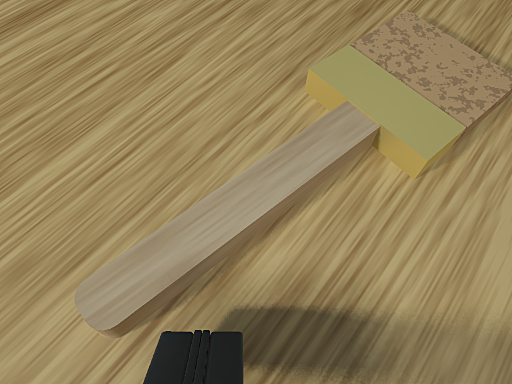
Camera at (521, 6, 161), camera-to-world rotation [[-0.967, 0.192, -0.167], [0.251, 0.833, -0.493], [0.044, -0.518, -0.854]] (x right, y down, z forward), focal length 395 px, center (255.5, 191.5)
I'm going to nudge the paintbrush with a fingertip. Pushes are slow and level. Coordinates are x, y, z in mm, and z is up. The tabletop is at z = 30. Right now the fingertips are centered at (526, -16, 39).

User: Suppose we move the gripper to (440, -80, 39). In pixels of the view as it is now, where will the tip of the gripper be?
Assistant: (382, 133)

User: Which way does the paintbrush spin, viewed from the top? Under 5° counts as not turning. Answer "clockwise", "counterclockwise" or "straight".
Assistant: straight
